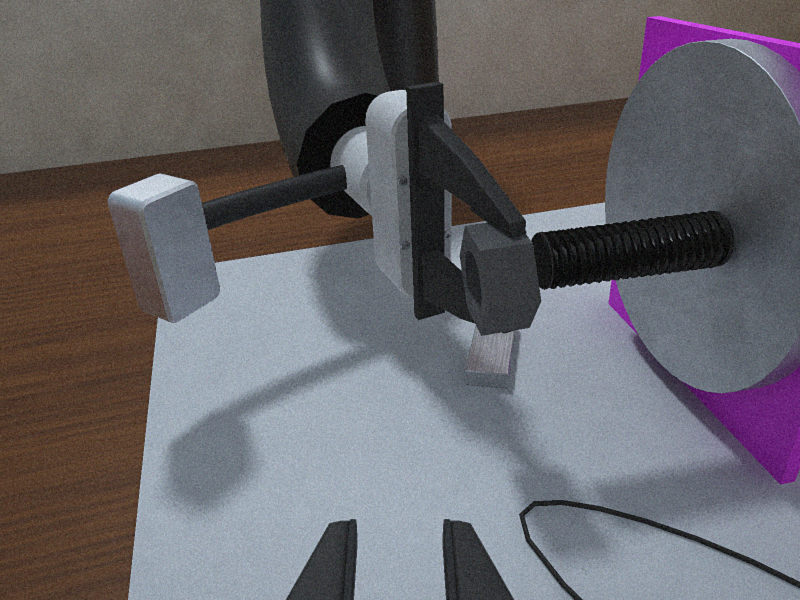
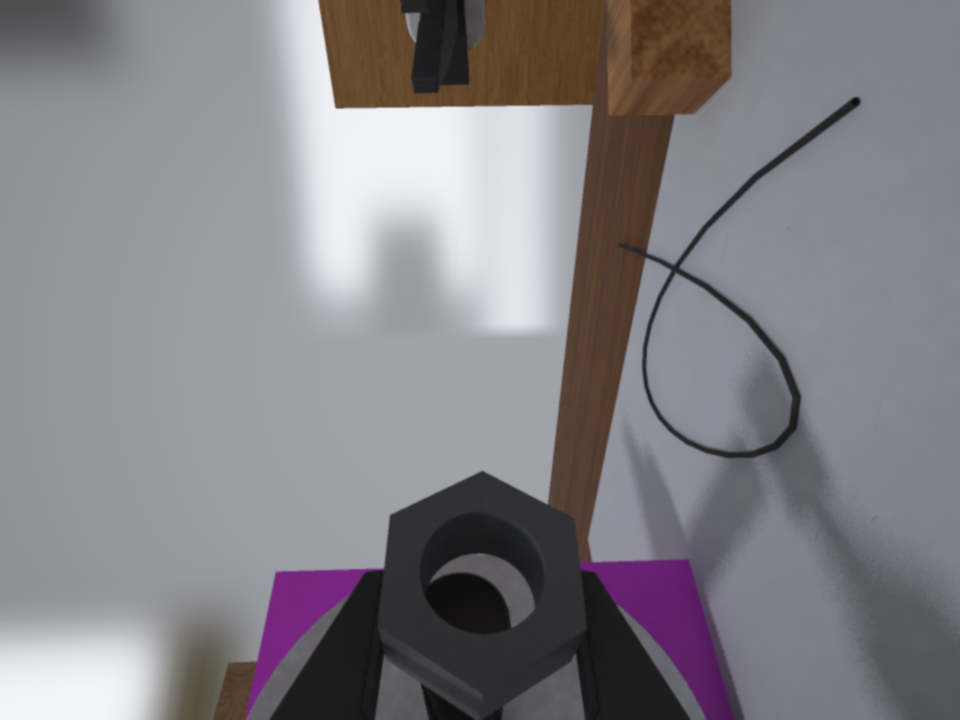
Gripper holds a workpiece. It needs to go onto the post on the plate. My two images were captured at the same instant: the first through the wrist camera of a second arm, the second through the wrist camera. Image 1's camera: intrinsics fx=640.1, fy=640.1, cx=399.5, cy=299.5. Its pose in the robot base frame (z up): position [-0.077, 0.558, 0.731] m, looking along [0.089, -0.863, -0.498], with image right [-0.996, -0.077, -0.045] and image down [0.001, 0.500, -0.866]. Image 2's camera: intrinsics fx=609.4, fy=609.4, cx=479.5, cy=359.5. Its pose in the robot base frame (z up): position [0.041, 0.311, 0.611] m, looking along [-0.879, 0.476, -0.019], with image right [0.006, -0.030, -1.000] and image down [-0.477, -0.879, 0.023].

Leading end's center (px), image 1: (522, 273)
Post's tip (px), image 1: (539, 261)
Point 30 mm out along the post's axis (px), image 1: (466, 270)
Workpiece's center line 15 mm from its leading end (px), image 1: (486, 278)
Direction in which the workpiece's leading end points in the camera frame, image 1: [0.98, -0.15, 0.10]
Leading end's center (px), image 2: (478, 607)
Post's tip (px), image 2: (459, 619)
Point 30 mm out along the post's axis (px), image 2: (455, 560)
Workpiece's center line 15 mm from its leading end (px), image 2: (481, 579)
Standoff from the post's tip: 7 mm
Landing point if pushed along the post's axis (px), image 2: (479, 618)
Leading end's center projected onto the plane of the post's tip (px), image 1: (538, 271)
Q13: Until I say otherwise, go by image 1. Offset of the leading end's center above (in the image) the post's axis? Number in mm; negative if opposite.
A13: -4
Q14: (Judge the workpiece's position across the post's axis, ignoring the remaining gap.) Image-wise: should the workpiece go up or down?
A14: Up
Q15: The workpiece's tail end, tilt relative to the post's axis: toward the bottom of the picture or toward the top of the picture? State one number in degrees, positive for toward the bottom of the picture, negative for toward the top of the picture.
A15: 1
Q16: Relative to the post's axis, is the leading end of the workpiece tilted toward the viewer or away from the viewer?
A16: Toward
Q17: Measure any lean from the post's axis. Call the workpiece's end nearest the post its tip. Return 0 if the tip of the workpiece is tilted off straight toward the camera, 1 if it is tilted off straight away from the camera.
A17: 0
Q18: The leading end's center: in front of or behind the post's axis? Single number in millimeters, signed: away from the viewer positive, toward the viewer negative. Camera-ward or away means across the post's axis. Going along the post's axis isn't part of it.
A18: 2
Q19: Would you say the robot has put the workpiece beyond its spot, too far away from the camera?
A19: Yes
